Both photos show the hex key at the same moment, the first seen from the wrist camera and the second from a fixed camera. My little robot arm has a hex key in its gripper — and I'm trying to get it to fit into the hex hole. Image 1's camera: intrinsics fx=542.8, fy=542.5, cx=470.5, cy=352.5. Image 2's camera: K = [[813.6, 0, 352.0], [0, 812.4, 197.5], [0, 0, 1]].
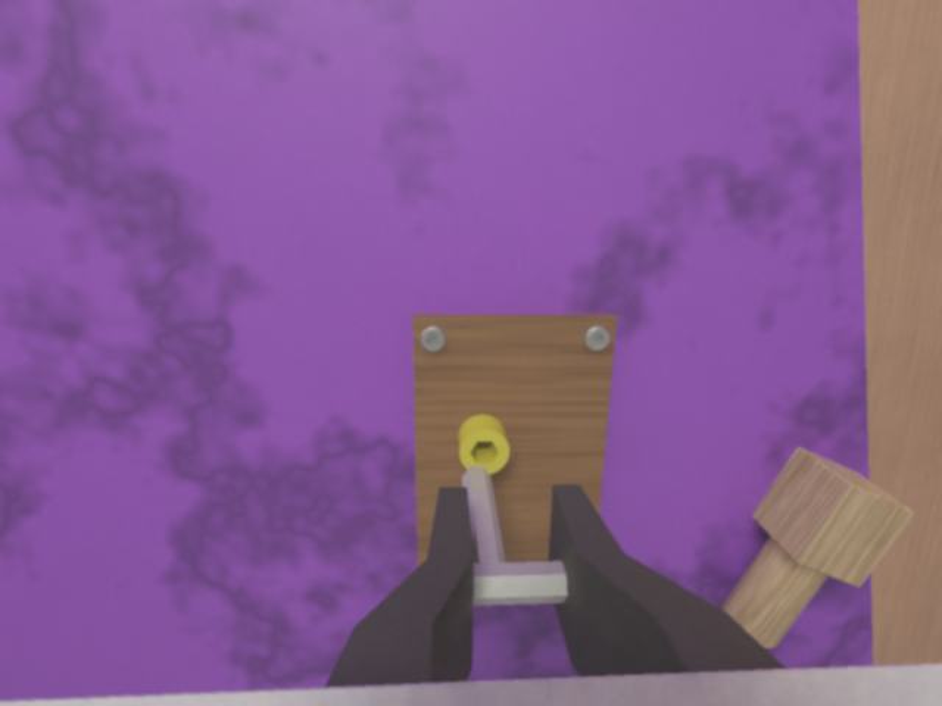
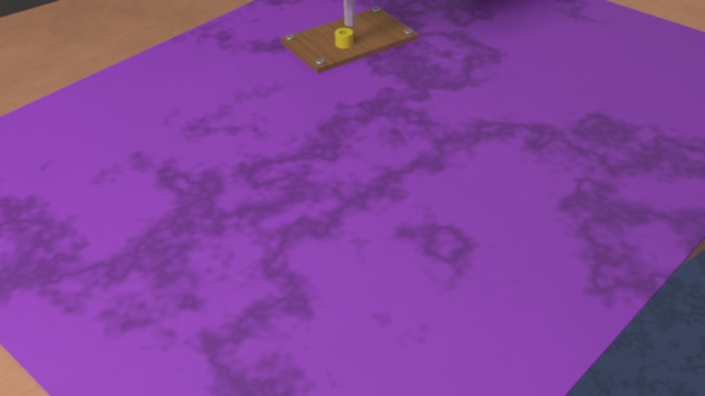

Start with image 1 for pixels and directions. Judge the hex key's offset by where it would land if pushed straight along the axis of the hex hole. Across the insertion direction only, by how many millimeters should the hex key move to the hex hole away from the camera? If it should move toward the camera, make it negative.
-3.2 mm
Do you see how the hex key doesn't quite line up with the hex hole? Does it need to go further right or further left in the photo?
It needs to go further right.
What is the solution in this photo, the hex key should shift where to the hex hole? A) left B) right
B
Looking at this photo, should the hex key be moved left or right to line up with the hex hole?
It should be moved right.
